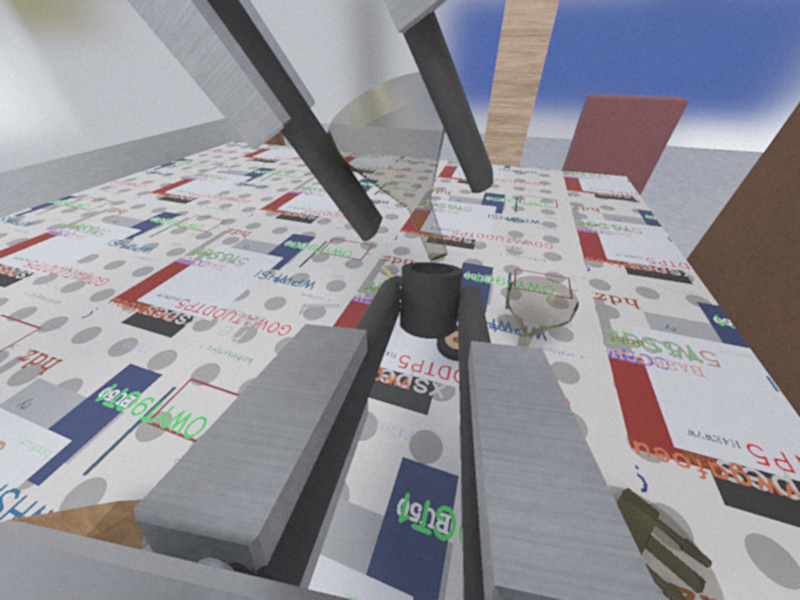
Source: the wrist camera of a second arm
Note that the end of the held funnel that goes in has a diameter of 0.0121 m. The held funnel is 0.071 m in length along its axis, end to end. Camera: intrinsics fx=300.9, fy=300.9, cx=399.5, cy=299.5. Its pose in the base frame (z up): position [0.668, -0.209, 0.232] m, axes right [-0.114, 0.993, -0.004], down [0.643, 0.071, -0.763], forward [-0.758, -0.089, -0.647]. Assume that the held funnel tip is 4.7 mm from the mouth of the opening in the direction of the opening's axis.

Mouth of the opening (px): (431, 268)
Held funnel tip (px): (439, 257)
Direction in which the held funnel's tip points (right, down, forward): [0.38, 0.90, 0.21]
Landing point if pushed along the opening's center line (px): (438, 266)
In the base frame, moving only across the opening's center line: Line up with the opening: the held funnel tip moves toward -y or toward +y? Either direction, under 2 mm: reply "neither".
-y
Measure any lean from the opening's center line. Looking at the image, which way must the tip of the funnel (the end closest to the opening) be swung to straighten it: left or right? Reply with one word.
left
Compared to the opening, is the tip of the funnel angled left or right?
Right.
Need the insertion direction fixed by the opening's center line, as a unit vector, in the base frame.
[0.35, 0.00, -0.94]
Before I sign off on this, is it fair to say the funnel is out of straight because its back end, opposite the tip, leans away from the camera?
Yes
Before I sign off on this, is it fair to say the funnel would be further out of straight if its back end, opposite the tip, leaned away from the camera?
Yes
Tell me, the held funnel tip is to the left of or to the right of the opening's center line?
Right
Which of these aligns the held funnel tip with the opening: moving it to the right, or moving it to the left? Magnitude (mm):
3 mm left
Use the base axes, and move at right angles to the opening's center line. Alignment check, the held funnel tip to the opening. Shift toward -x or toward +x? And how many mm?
Unclear from this view: somewhere between 4 mm -x and 6 mm +x. I'd look again from closer, or from another side.
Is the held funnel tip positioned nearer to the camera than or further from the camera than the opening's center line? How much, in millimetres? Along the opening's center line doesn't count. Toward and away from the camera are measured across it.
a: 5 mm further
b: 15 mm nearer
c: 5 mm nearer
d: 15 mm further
a
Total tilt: 25°
